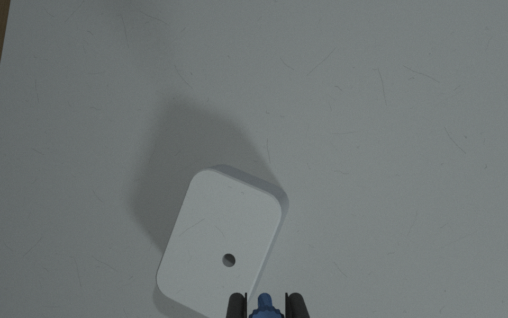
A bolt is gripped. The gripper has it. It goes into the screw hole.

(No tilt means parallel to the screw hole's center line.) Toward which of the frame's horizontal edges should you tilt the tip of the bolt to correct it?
Toward the top edge
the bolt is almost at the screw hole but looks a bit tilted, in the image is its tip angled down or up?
its tip is angled down.
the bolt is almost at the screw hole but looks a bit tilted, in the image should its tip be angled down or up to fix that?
its tip should be angled up.
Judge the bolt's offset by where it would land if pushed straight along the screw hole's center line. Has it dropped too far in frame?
Yes
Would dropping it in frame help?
No
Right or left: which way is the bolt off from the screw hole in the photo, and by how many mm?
Right, 27 mm
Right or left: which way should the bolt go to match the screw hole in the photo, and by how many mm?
Left, 27 mm
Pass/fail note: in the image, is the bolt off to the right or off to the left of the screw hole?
Off to the right
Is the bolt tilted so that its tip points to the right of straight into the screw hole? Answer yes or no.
no
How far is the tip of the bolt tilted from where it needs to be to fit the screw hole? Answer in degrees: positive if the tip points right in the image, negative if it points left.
-13°
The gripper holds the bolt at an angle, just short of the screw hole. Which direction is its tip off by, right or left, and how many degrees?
Left, 13 degrees
